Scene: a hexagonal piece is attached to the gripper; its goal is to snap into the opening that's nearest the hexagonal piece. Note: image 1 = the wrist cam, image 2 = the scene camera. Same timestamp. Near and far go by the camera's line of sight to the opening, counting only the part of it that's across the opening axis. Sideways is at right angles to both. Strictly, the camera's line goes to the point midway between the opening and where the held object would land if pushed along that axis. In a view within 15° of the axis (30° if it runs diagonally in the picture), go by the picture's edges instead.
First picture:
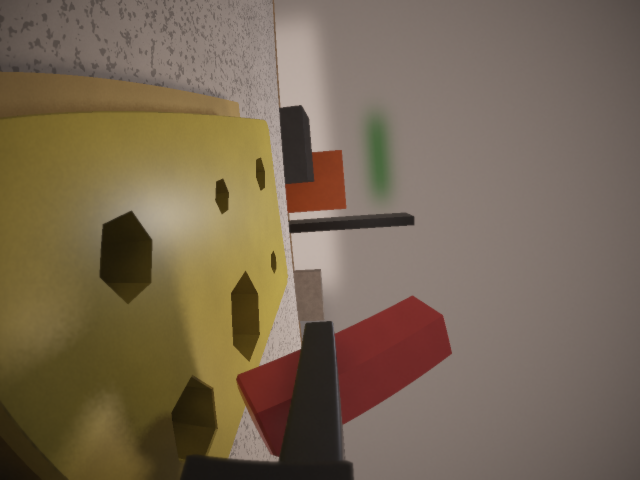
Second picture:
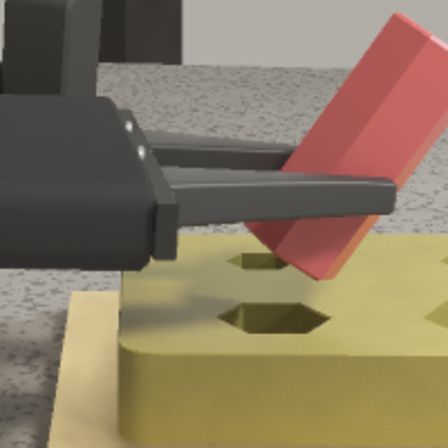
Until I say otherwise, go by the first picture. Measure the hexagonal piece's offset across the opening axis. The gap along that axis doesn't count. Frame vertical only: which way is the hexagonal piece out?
Toward the top

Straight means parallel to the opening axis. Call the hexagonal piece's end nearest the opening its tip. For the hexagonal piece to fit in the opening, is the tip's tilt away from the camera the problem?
No

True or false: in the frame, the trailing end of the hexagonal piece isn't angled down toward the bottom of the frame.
True

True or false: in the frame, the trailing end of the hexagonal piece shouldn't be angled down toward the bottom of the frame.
False

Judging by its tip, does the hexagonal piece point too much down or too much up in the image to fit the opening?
down

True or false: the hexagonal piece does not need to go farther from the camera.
True

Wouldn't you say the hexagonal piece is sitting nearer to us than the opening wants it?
No
